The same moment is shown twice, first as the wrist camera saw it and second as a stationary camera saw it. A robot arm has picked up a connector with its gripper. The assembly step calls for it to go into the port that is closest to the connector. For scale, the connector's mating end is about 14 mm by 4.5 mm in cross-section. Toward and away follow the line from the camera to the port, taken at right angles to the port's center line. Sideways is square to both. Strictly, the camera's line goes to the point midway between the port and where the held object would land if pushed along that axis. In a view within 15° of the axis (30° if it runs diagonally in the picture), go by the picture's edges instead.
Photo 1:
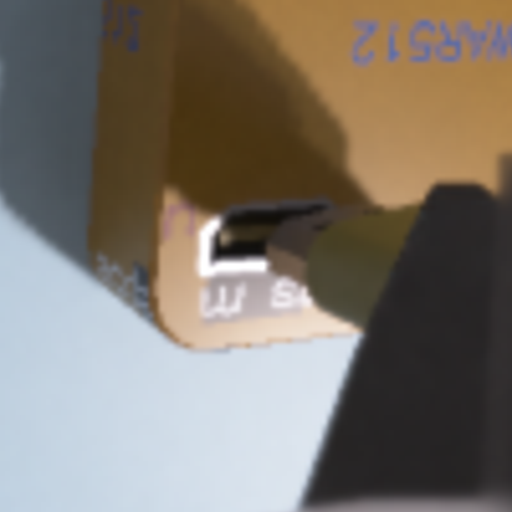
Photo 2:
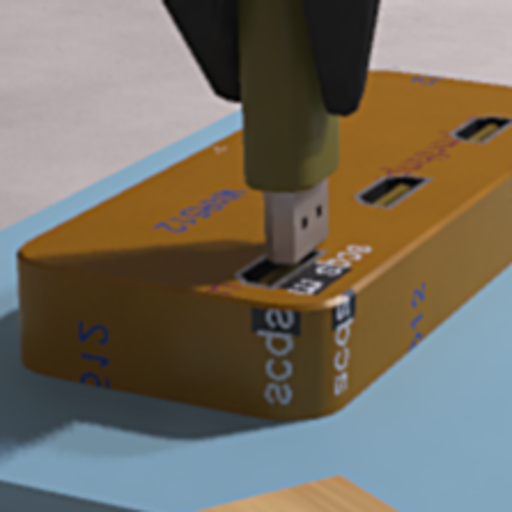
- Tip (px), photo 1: [326, 231]
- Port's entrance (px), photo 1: [276, 233]
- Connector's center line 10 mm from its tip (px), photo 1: [387, 257]
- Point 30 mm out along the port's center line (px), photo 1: [460, 347]
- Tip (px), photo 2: [295, 250]
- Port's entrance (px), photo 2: [277, 266]
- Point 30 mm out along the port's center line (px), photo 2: [281, 14]
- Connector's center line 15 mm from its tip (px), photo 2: [291, 127]
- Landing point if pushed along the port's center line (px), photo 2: [295, 254]
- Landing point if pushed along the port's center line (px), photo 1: [323, 230]

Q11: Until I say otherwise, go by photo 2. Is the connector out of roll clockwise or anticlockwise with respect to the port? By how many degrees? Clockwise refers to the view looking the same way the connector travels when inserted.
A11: 7° anticlockwise

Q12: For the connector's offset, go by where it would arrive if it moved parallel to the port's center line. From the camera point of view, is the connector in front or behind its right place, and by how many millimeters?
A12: Behind, 5 mm

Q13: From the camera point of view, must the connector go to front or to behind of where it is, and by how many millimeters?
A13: To front, 5 mm

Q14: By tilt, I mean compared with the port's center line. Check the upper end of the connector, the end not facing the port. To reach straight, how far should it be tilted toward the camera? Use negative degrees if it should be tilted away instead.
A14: 4°

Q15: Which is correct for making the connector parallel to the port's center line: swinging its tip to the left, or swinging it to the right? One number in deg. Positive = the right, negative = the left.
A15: -3

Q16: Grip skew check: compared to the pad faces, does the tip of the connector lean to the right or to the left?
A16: Right

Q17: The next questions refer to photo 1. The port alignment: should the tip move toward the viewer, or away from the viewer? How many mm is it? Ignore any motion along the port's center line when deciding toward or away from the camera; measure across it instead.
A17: 4 mm toward
